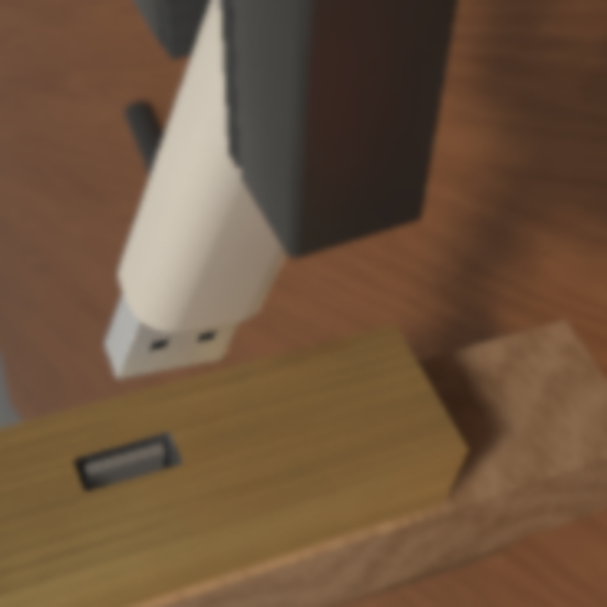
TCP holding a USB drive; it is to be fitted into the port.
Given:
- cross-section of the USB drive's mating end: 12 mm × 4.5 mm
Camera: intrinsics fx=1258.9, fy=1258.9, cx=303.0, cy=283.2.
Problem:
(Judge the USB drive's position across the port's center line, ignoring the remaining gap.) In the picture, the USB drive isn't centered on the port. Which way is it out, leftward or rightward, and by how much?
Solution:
Rightward, 3.0 mm

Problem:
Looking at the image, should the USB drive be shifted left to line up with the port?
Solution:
Yes

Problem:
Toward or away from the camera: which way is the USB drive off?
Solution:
Toward the camera

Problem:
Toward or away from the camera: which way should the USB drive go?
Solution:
Away from the camera

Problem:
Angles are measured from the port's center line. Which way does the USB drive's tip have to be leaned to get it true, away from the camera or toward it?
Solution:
Toward

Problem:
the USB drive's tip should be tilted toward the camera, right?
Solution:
yes

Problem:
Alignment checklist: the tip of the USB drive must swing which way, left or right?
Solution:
right
